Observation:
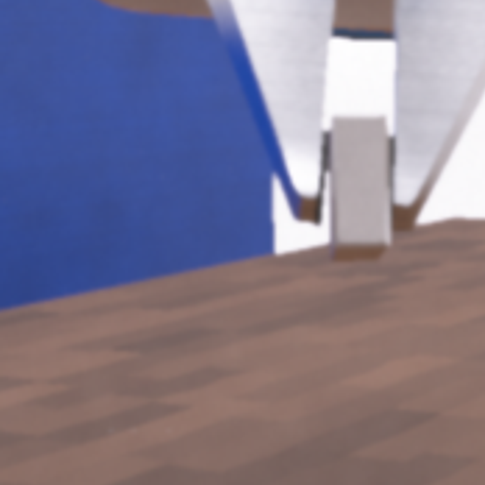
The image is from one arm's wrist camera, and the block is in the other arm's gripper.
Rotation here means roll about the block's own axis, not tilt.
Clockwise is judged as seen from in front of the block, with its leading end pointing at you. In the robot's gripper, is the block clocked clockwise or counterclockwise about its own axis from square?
Counterclockwise
